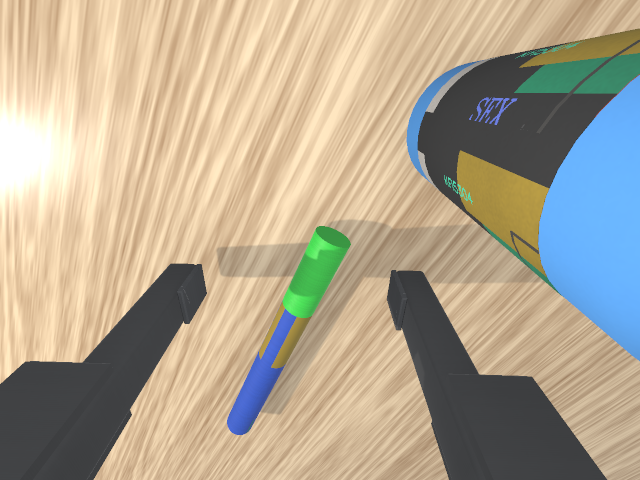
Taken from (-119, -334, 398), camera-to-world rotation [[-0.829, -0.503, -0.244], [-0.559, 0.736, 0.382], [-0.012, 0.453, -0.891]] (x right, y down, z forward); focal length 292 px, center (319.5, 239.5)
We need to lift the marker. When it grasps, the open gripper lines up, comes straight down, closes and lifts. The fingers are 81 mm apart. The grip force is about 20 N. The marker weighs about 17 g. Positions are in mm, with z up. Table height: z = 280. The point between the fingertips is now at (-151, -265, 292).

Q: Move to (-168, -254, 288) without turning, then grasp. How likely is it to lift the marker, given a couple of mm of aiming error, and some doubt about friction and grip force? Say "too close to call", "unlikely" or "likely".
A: too close to call
